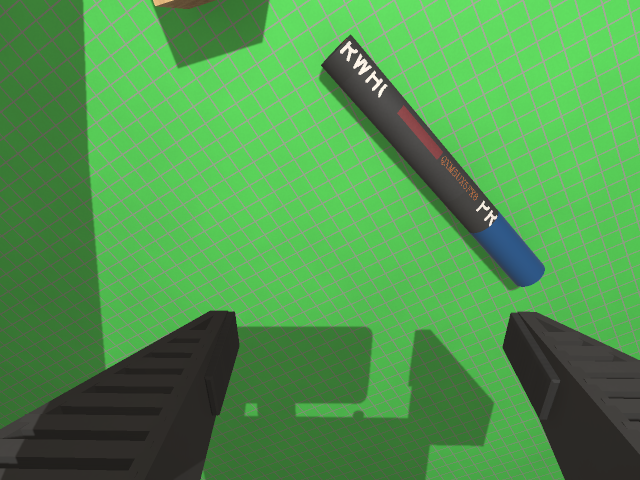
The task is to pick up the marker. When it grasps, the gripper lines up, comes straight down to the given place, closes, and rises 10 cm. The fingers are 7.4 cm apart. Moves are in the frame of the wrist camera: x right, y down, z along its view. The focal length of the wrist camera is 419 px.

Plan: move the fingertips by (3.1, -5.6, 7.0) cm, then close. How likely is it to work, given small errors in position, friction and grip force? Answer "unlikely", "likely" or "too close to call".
too close to call

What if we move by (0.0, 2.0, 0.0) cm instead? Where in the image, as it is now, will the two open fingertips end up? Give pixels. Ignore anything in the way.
(238, 400) and (506, 403)

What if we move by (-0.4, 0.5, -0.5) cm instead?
(217, 352) and (498, 354)

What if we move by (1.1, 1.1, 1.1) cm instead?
(280, 355) and (525, 357)
